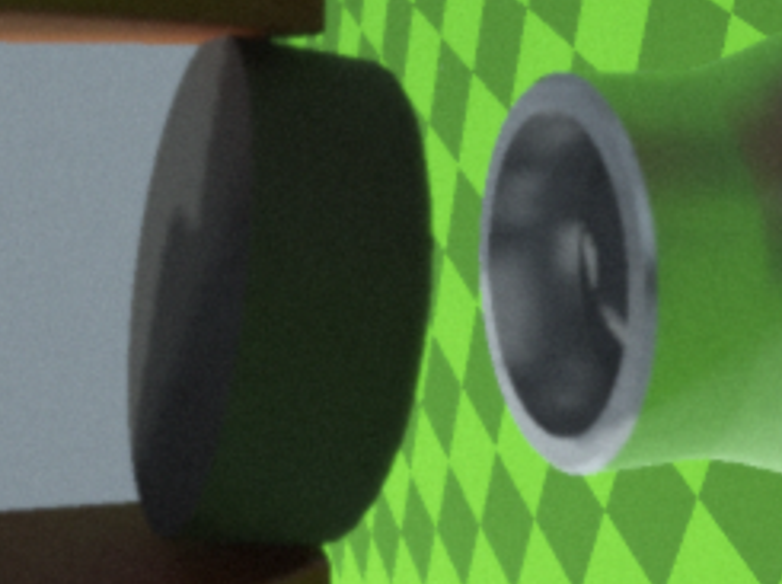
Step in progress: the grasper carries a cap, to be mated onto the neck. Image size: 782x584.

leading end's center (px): (330, 300)
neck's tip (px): (549, 274)
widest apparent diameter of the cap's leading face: 486 px
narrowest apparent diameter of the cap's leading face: 170 px
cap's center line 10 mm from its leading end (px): (205, 286)
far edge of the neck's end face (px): (480, 279)
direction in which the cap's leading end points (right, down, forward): [0.90, 0.16, 0.40]
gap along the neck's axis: 18 mm
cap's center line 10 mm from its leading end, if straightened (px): (202, 305)
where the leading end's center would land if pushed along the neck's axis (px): (542, 288)

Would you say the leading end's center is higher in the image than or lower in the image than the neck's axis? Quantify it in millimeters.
lower, 1 mm

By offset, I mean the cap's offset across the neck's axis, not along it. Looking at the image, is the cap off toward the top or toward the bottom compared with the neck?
It's off toward the bottom of the image.

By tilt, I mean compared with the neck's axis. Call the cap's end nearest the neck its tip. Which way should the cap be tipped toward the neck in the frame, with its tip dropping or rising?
rising

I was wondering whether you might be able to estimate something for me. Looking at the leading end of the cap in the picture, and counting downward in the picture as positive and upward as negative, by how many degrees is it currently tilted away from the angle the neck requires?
+8.5°

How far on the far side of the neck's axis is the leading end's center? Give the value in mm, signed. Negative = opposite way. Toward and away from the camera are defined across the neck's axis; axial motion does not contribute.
2

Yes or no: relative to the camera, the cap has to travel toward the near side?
Yes

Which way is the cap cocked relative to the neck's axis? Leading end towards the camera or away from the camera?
away

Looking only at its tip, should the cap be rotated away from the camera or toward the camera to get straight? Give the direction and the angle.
Toward the camera, 6.3°
